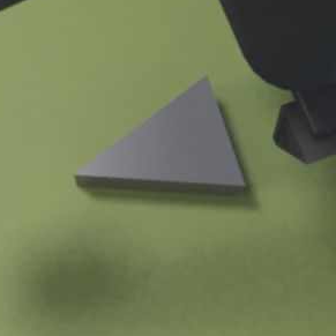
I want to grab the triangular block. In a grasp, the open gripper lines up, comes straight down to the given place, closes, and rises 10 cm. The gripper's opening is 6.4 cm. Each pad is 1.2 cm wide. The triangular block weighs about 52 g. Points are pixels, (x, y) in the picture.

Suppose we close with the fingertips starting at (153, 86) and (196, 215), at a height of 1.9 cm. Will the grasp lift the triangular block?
Yes
